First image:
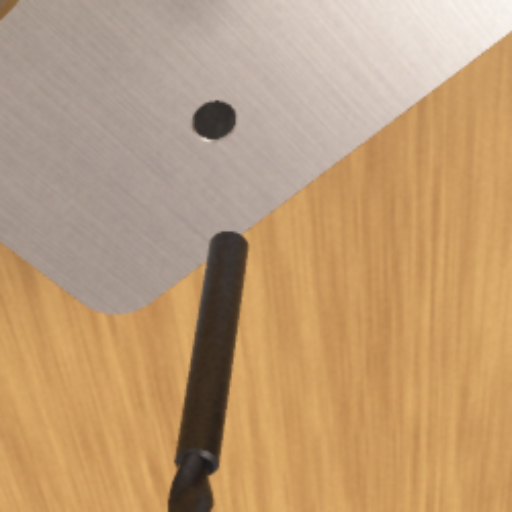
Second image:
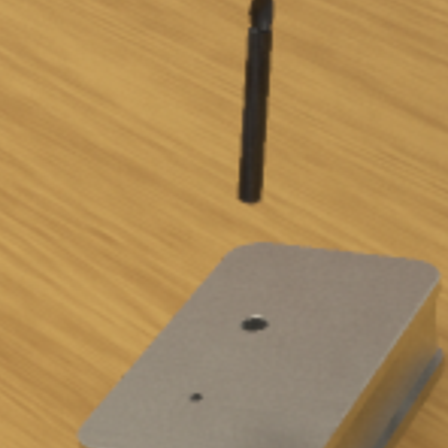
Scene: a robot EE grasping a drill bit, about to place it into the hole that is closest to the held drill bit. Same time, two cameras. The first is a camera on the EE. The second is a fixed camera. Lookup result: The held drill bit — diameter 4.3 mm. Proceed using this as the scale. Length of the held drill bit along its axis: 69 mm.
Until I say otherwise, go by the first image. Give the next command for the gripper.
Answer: Tilt the drill bit's rear end 10 deg right, pivoting on its leading end. Shift the drill bit 2 mm to the far side. Then slide it straight in.
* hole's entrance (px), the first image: [214, 121]
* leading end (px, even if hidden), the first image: [229, 243]
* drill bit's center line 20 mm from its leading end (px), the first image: [208, 381]
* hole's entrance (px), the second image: [254, 323]
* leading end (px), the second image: [249, 200]
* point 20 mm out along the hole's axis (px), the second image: [246, 223]
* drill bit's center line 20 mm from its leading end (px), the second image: [256, 89]
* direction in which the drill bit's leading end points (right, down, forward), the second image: [-0.08, 0.91, 0.42]
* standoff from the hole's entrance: 25 mm
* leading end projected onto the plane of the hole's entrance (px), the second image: [258, 327]
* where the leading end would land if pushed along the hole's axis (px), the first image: [214, 108]
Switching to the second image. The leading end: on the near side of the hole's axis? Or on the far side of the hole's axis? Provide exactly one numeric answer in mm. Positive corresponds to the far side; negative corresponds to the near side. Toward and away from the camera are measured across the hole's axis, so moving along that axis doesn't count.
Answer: -2
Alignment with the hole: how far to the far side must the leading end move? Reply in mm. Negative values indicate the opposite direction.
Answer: 2
